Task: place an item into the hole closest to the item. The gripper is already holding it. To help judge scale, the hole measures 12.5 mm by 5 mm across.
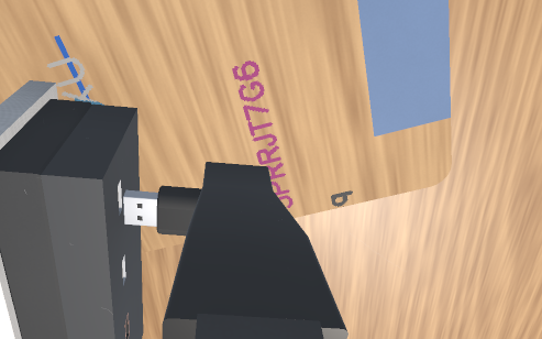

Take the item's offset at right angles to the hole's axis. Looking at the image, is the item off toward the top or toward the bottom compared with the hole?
It's off toward the bottom of the image.
